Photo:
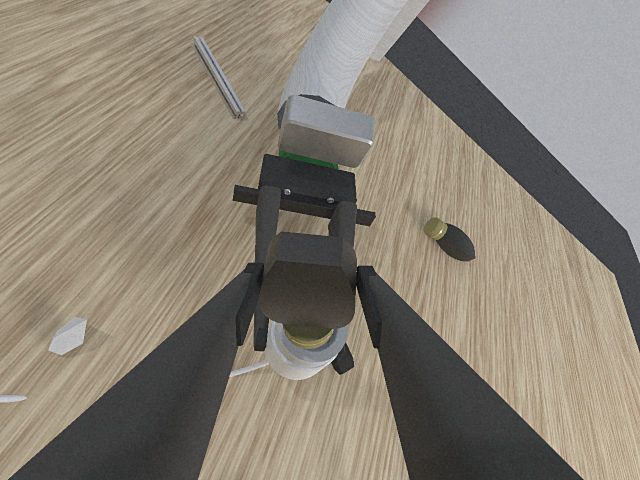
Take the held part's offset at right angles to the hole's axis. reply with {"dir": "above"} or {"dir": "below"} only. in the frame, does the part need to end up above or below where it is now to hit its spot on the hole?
{"dir": "above"}
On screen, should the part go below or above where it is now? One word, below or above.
above
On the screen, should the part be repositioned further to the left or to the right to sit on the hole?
It should be repositioned further to the right.
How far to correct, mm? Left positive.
-6 mm
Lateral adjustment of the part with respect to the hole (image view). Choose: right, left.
Right
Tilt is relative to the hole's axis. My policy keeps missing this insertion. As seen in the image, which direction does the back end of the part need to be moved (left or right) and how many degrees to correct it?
Right, 13 degrees
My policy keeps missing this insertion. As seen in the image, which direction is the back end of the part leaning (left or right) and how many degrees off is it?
Left, 13 degrees
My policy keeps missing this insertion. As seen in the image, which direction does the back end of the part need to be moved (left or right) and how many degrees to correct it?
Right, 13 degrees
